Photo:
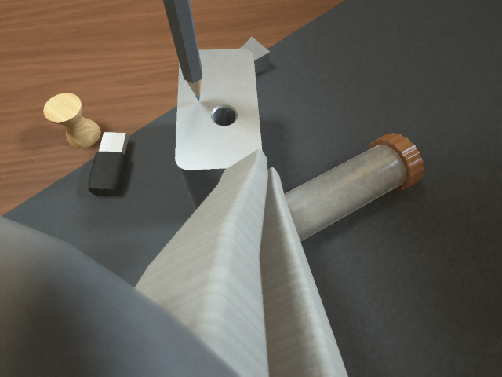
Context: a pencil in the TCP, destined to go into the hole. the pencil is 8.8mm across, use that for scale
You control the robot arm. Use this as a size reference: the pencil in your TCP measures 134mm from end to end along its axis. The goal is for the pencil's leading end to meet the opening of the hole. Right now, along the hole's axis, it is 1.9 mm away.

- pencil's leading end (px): (198, 99)
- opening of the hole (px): (224, 115)
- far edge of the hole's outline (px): (222, 106)
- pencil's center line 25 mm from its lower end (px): (190, 62)
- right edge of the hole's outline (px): (235, 113)
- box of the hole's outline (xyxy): [212, 106, 235, 124]
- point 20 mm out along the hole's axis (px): (221, 84)
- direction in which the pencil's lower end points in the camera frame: [-0.03, 0.35, 0.94]
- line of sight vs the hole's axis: 38°
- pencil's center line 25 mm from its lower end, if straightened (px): (190, 58)
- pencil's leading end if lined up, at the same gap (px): (224, 112)
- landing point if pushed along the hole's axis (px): (199, 102)
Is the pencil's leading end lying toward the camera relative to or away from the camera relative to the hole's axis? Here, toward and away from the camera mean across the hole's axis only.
away
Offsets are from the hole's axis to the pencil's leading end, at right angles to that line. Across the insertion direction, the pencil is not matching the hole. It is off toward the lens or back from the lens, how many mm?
Back from the lens, 9.3 mm.
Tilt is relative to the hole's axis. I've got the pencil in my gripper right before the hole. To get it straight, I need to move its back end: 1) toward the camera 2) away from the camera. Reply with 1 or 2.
2
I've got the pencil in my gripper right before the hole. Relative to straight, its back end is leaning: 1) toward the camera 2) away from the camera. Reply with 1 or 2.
1
